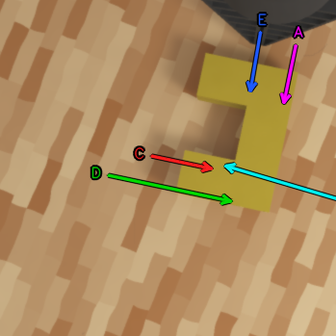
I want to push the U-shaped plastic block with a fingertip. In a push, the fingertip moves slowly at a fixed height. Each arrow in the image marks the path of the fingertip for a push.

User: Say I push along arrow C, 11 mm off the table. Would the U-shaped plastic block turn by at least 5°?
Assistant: Yes.
